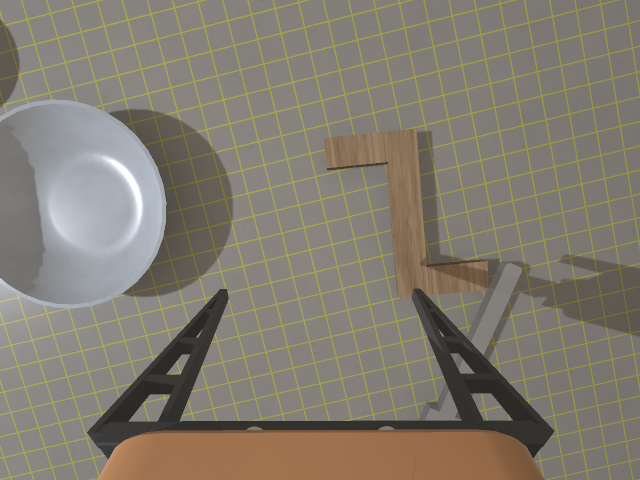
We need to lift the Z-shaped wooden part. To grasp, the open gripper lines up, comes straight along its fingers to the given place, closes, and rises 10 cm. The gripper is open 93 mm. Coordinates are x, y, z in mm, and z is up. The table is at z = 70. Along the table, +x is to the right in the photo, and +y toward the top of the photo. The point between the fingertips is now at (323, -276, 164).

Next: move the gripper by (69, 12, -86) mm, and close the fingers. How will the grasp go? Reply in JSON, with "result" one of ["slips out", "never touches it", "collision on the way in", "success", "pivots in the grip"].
{"result": "success"}

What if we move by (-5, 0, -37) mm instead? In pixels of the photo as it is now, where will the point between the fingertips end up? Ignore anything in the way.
(311, 278)

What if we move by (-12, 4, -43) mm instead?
(302, 270)

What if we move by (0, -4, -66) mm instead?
(320, 274)

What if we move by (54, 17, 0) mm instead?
(427, 261)
